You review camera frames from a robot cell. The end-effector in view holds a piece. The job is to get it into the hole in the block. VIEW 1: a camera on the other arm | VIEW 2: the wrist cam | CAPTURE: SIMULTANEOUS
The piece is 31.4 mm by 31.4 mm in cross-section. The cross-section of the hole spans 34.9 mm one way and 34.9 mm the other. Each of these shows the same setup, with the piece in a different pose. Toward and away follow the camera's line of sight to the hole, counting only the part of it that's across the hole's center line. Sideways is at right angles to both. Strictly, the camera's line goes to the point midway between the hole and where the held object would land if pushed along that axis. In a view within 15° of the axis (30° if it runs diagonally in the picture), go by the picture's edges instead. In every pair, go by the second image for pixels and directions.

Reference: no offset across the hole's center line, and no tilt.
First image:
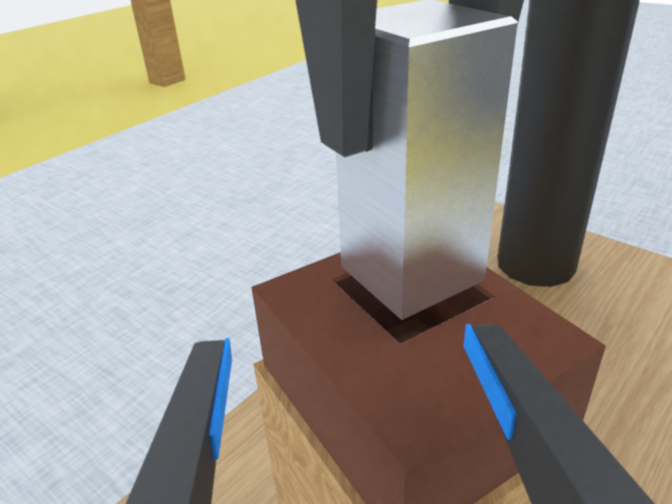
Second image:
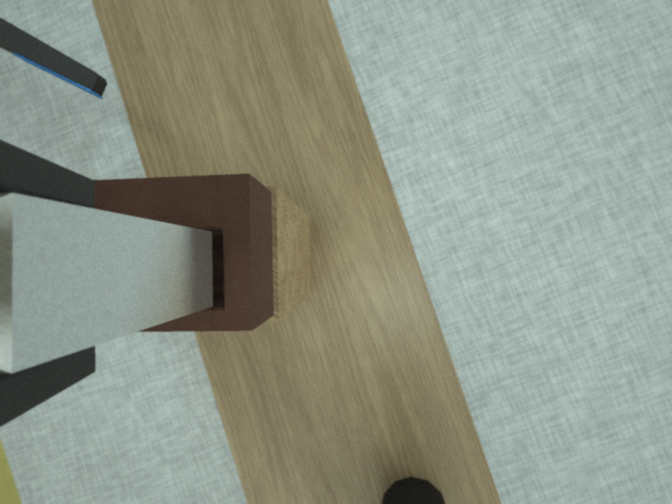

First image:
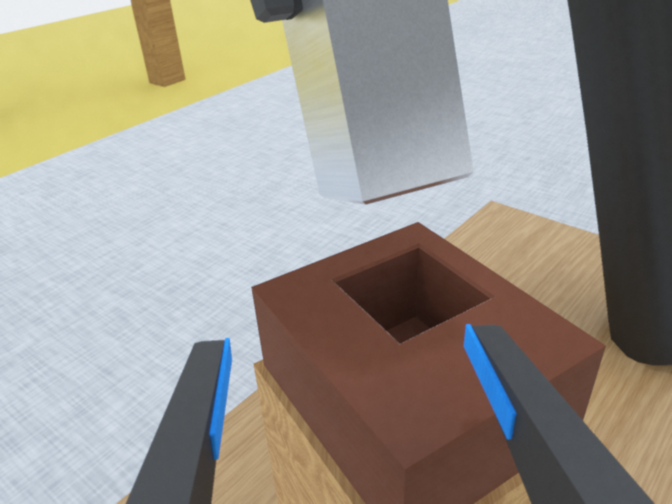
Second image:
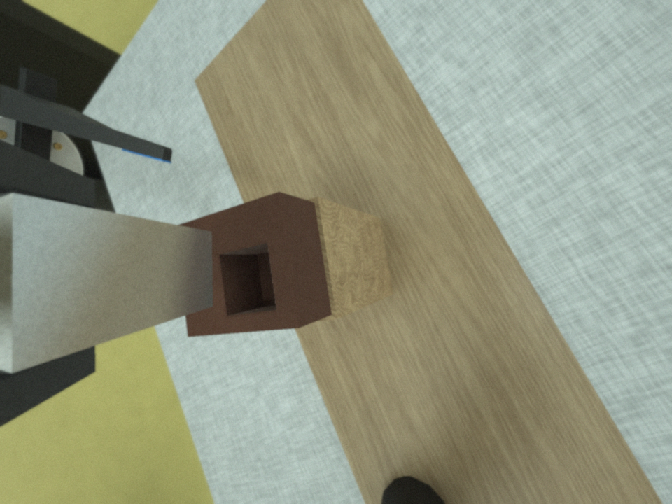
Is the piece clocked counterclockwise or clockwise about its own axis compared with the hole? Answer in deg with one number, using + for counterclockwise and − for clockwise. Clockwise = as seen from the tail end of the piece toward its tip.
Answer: -8
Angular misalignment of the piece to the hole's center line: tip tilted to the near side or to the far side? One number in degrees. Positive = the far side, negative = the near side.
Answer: 23
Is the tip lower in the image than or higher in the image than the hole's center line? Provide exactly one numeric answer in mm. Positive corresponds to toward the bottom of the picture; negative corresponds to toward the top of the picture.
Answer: -7.9
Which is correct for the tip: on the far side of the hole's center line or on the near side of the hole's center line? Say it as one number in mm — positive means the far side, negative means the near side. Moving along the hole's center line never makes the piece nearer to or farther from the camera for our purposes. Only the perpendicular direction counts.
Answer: 1.2
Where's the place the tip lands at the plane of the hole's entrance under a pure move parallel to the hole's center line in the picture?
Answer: (242, 266)
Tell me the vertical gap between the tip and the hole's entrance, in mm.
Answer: 38.1 mm

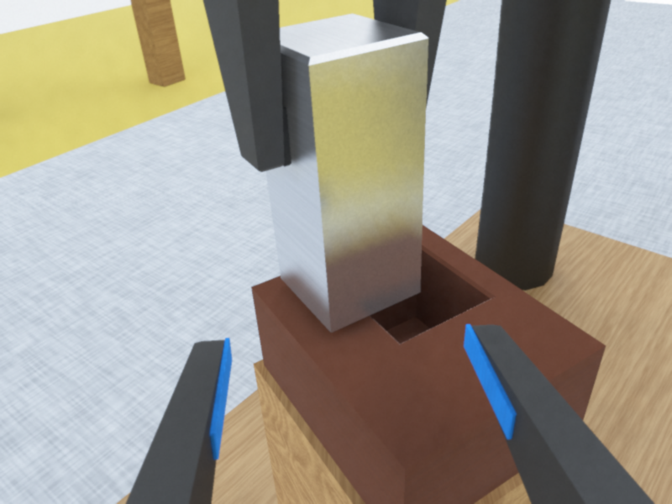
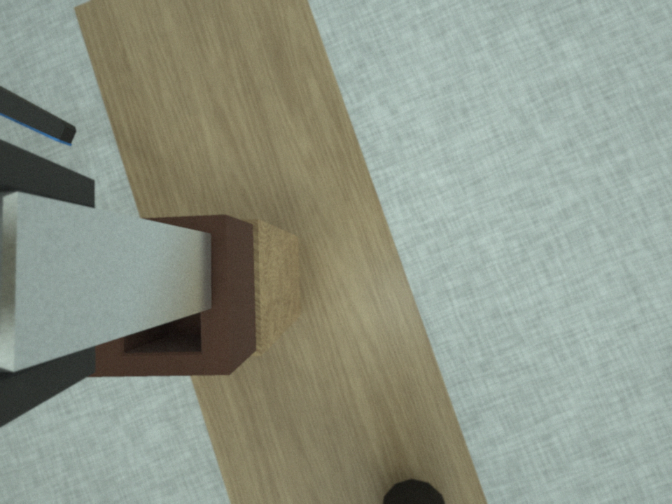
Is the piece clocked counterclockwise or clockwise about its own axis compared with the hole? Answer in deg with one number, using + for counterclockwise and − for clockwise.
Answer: -1
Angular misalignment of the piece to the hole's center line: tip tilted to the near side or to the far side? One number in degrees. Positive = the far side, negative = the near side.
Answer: 1
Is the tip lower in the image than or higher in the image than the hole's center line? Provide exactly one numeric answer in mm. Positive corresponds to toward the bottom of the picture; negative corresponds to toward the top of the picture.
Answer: -16.2
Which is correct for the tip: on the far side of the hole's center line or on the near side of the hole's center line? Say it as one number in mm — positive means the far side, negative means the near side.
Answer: -11.1
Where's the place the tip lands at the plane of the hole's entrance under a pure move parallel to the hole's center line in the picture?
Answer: (179, 271)
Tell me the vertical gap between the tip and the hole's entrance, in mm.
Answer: 2.2 mm

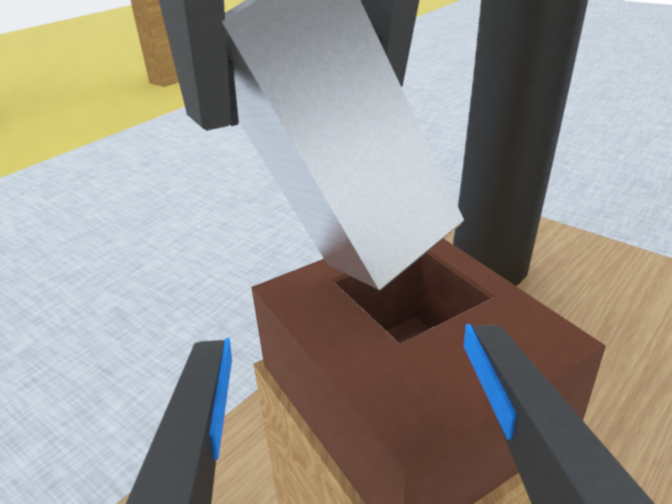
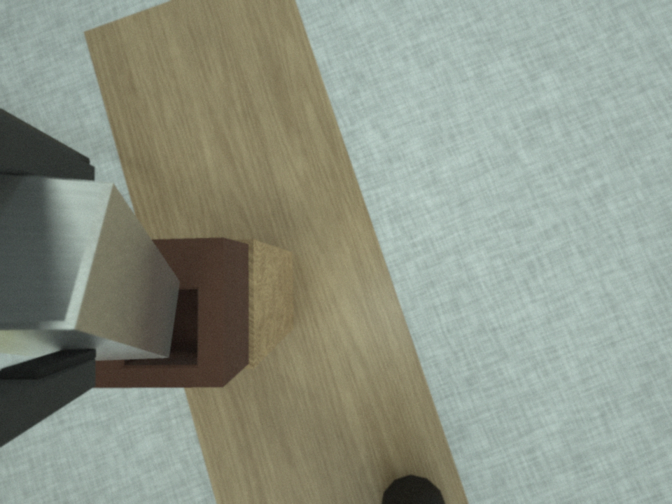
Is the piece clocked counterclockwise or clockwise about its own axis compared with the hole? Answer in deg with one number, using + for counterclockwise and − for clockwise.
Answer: 0
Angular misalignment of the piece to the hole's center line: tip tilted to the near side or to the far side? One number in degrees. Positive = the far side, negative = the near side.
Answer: 23
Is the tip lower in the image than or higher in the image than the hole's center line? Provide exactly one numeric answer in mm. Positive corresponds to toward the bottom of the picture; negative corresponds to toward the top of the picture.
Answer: -6.6
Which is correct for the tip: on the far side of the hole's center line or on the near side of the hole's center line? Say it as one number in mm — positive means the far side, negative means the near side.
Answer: -1.9
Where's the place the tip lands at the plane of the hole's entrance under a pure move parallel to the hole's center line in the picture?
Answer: (160, 312)
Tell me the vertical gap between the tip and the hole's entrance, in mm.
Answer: 18.2 mm

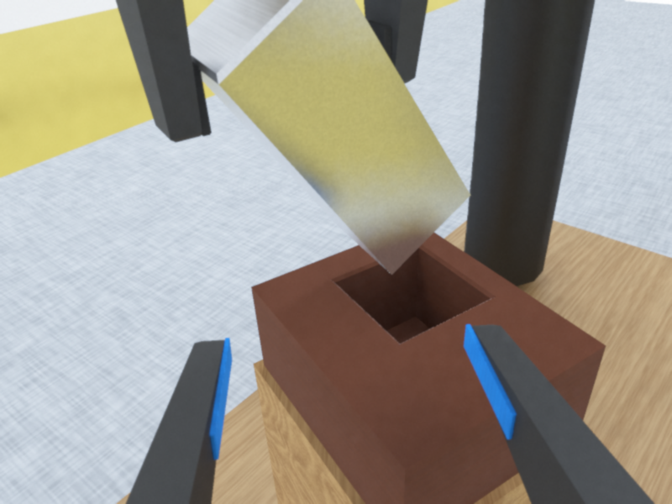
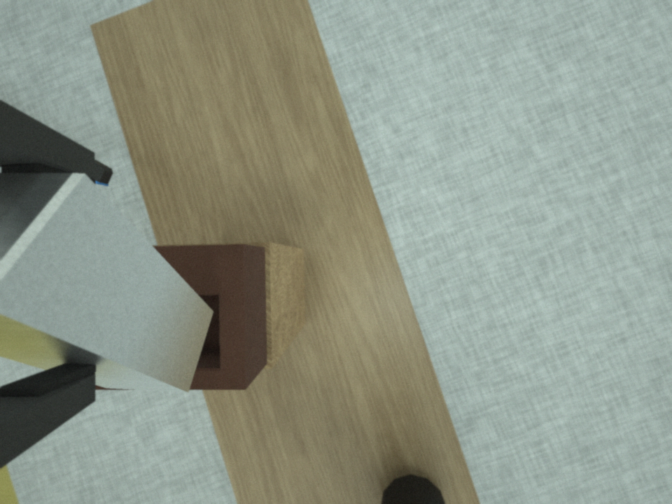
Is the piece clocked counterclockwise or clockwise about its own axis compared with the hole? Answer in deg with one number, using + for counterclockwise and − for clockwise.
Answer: -3
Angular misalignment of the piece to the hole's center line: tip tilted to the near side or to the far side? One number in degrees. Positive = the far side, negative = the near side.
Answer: 15
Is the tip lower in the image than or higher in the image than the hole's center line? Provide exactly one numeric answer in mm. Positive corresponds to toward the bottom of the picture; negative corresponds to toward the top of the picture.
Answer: 3.2
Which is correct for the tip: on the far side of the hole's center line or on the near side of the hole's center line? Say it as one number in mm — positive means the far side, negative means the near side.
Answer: -5.9
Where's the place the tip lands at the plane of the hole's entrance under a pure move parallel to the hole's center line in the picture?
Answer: (196, 333)
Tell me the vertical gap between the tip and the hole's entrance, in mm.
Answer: 24.0 mm

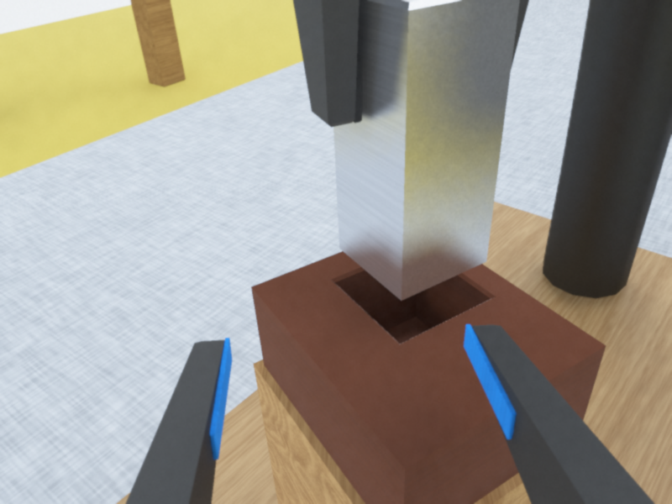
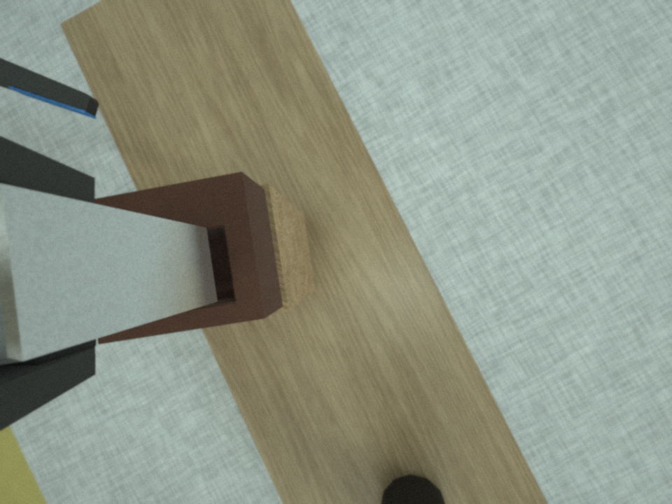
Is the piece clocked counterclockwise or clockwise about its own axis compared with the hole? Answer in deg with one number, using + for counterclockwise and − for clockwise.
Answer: 0
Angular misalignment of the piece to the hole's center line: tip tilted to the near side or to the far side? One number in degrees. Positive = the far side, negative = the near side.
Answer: 0
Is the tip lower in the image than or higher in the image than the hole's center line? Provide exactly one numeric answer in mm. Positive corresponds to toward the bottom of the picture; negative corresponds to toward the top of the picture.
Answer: -0.3
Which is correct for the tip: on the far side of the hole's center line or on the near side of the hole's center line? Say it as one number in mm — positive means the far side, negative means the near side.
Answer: 0.0
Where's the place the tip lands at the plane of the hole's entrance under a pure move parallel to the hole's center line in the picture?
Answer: (192, 269)
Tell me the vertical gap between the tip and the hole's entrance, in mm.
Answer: 11.7 mm
